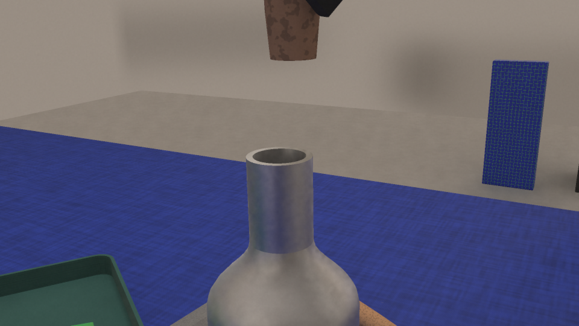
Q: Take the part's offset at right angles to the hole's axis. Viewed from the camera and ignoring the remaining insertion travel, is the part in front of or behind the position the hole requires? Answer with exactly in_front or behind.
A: behind

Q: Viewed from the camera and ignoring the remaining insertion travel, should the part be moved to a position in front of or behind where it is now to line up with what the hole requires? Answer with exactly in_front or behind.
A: in_front

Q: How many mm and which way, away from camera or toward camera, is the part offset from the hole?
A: 5 mm away from the camera.

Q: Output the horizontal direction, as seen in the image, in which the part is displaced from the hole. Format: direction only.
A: right

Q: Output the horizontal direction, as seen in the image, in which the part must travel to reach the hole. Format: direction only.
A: left

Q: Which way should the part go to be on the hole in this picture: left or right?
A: left
